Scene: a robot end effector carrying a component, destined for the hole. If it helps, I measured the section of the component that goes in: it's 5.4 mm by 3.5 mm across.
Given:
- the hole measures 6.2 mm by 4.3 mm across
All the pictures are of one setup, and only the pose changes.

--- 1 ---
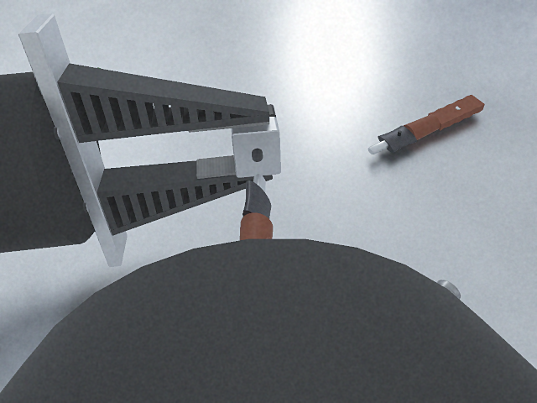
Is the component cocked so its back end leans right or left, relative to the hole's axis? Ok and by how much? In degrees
Left, 7 degrees
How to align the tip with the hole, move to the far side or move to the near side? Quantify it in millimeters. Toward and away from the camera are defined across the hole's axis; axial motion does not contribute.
Near side, 3.3 mm
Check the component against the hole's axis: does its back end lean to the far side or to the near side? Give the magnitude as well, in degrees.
0 degrees

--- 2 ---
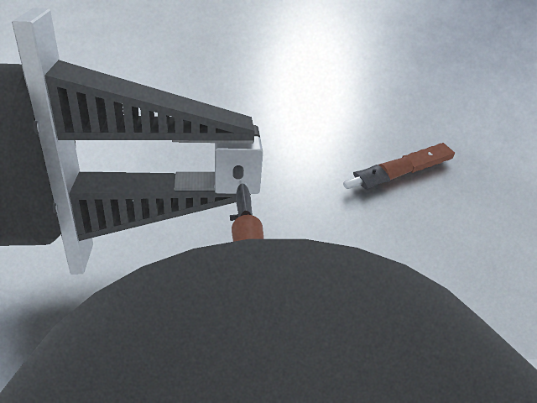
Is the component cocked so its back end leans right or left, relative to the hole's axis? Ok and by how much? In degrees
Right, 1 degree
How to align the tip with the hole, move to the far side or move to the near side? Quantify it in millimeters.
Near side, 1.3 mm
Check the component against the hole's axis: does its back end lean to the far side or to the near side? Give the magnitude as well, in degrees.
Far side, 2 degrees

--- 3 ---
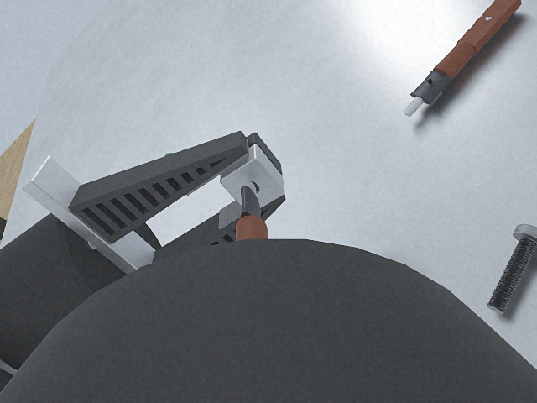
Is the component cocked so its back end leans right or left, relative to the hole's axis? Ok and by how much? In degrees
0 degrees
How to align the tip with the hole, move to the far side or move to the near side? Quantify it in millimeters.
Far side, 3.3 mm
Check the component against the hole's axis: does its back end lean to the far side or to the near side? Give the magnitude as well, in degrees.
0 degrees

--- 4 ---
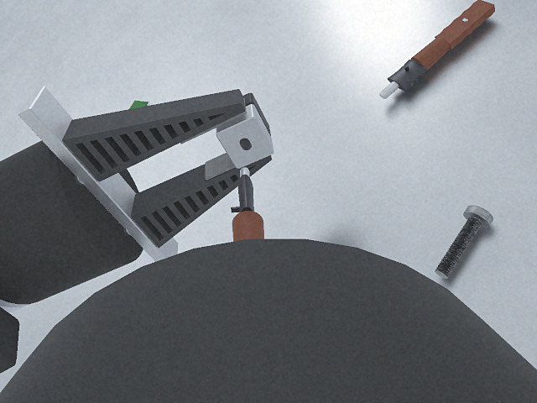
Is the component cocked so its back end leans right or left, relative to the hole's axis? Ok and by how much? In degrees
Left, 1 degree
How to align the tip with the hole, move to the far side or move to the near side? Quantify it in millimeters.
Far side, 4.1 mm
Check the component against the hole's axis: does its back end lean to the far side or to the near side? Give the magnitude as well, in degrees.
Far side, 4 degrees

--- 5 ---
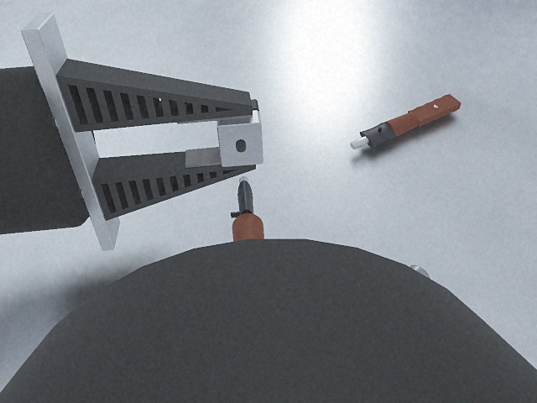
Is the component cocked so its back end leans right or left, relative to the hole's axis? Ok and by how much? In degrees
0 degrees
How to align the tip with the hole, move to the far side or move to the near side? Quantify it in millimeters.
0.0 mm
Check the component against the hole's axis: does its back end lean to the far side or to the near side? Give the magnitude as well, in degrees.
0 degrees

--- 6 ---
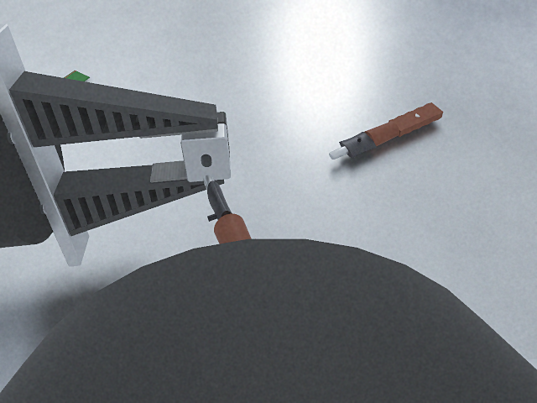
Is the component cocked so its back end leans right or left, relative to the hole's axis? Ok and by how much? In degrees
Right, 16 degrees
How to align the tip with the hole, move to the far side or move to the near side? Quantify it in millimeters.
Far side, 4.1 mm
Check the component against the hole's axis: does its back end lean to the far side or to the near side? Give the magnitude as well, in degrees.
Far side, 2 degrees

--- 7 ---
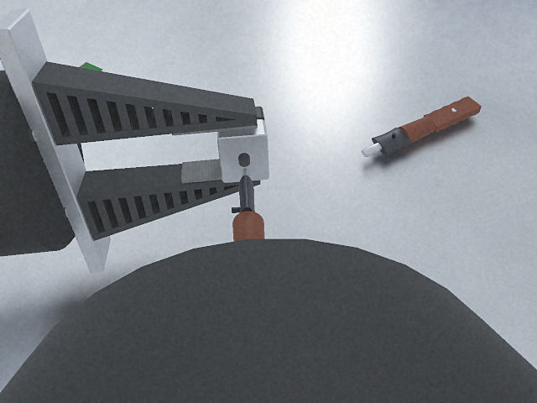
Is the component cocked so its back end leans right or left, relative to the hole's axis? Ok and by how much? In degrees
Left, 1 degree
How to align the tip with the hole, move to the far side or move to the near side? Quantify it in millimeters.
Near side, 3.1 mm
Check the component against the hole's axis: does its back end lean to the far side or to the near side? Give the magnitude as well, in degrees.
Far side, 4 degrees
